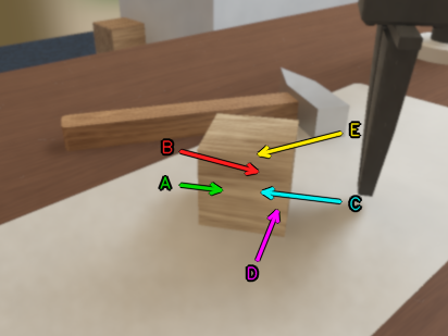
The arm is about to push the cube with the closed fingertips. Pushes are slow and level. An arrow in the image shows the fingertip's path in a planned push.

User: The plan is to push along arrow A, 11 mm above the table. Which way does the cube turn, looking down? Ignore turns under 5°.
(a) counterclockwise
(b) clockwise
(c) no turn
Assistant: c
